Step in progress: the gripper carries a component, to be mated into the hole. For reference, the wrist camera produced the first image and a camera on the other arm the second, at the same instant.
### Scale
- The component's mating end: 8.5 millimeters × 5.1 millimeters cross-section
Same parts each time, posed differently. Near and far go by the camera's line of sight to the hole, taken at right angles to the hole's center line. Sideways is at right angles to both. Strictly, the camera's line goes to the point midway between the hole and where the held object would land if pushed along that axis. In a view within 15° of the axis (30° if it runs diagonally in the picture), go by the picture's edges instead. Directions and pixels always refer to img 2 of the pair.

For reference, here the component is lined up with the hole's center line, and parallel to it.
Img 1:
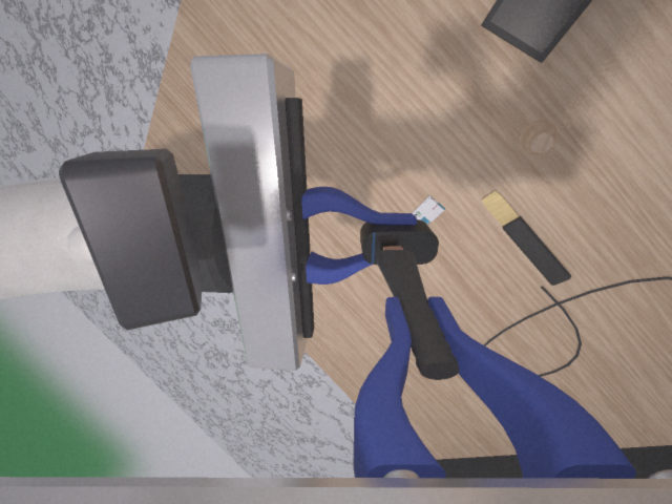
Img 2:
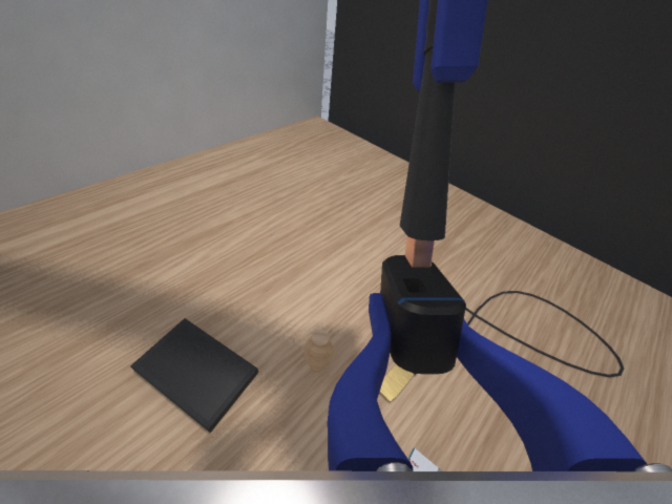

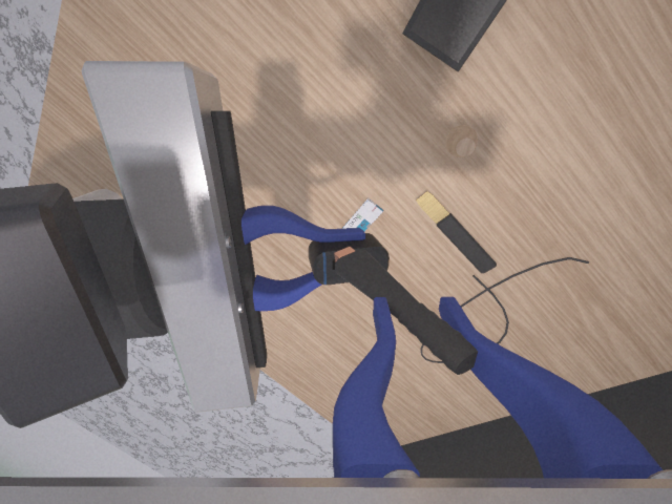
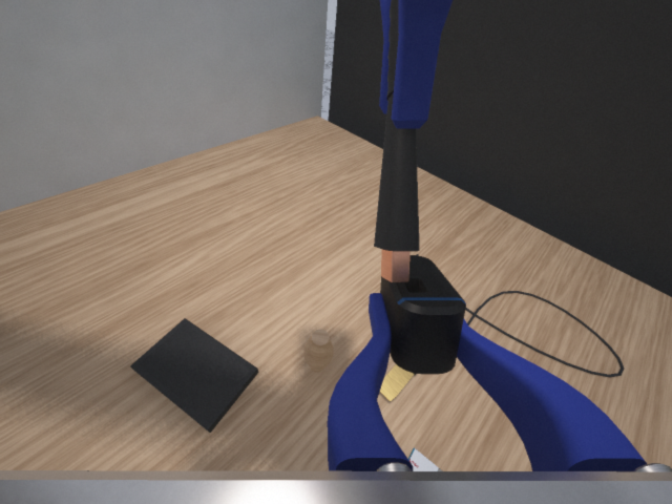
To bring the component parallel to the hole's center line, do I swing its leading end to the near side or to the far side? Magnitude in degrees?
Far side, 14 degrees
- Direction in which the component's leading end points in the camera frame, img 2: [-0.01, 0.99, 0.13]

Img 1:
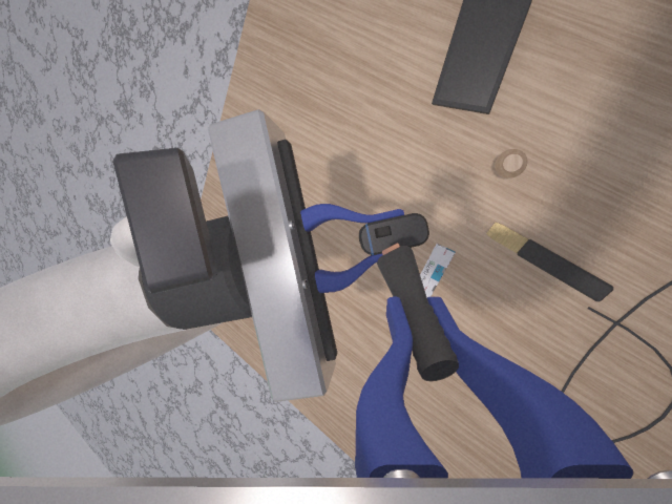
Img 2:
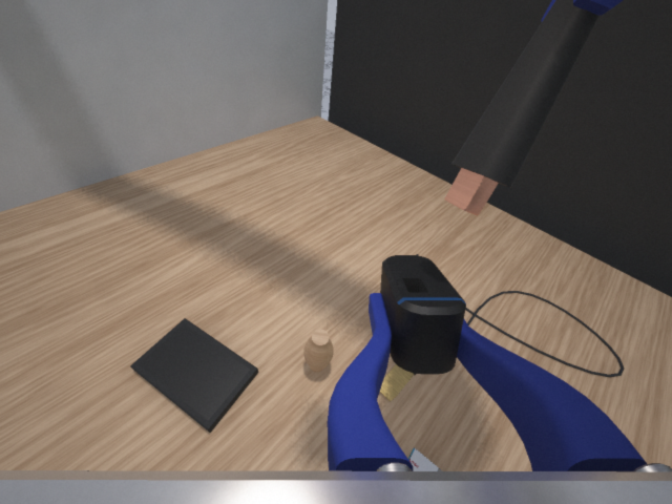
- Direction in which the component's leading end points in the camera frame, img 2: [-0.37, 0.85, 0.37]
